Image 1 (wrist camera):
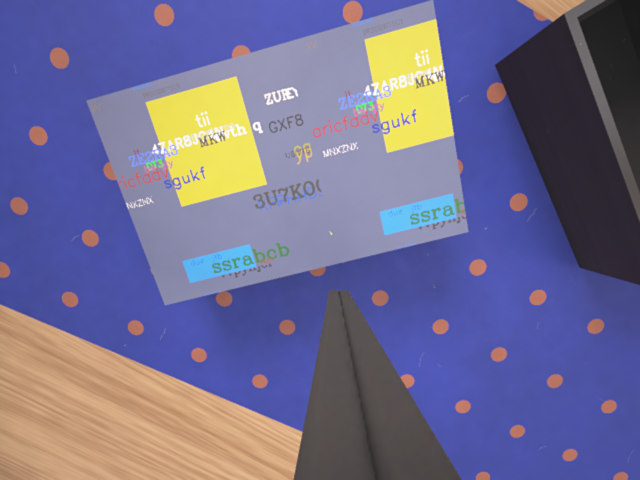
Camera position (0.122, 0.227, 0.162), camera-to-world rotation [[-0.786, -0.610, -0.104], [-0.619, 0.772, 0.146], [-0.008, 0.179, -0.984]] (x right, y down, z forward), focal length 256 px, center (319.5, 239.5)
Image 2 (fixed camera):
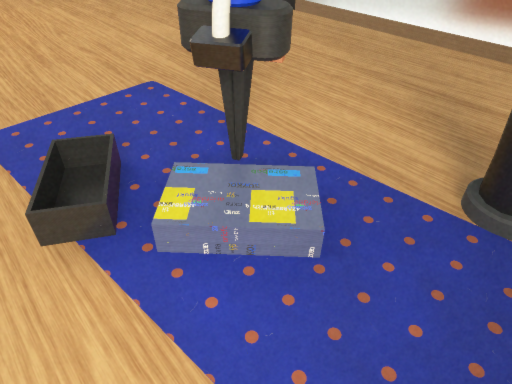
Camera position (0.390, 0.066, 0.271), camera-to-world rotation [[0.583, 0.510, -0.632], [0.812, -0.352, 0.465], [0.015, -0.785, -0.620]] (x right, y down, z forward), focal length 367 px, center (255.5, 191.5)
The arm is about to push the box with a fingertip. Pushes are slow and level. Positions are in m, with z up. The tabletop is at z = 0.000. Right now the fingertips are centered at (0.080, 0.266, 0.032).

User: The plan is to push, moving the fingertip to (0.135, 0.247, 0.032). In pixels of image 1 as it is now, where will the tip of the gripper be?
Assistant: (277, 209)

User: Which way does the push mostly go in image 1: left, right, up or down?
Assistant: up

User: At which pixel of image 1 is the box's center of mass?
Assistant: (289, 172)

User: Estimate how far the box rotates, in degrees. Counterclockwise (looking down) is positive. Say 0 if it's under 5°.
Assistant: -14

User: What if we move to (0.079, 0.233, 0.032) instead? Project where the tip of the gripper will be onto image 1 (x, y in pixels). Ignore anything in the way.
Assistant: (379, 255)

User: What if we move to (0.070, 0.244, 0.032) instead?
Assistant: (380, 281)
